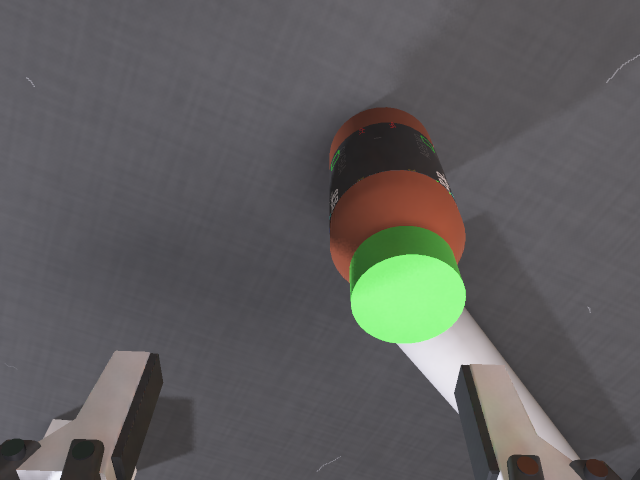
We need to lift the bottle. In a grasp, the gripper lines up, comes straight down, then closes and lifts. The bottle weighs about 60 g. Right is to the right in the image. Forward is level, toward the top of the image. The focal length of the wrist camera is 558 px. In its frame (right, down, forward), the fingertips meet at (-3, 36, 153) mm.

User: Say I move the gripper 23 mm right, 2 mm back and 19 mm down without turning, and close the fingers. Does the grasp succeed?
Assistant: No

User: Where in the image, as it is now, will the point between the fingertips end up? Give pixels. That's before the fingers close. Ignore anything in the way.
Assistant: (385, 331)

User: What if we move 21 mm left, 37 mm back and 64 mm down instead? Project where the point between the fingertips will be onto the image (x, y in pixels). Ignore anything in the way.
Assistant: (264, 321)

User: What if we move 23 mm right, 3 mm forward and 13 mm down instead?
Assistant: (388, 333)
